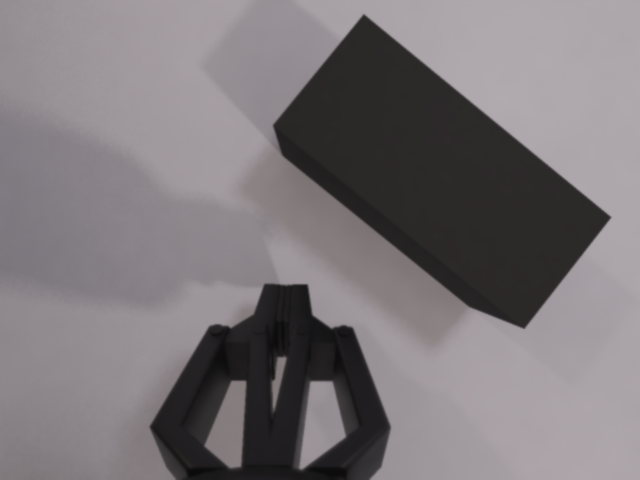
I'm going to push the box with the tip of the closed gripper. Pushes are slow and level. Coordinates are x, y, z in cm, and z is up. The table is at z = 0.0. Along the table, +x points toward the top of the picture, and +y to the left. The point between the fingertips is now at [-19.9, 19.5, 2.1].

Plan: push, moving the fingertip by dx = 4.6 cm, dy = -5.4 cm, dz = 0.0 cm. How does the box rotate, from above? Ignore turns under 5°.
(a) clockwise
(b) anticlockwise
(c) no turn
c
